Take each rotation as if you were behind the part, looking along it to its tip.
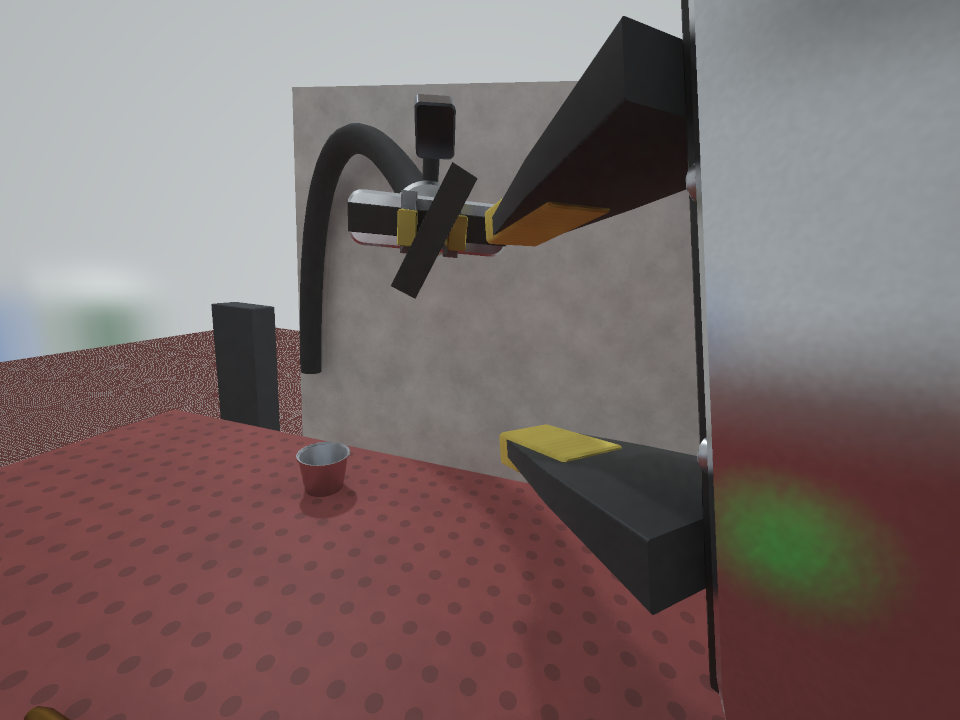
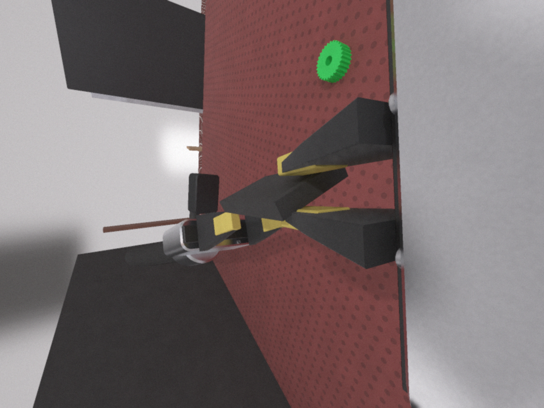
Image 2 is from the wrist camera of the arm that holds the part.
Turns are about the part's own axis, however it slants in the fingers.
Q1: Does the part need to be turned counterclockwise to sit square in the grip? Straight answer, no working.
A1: no
